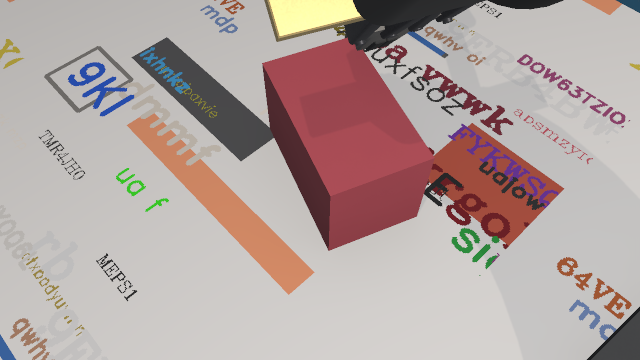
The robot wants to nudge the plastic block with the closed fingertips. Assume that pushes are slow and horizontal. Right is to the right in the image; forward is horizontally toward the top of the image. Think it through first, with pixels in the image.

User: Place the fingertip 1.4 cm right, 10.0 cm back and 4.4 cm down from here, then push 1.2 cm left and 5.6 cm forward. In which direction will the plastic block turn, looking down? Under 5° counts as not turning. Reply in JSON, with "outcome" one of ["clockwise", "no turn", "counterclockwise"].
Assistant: Center of mass: (341, 141)
Path: (404, 245) to (373, 151)
Looking along the push, its line passes 1.7 cm right of the center of mass.
Pushing on the right turns it counterclockwise.
Answer: {"outcome": "counterclockwise"}
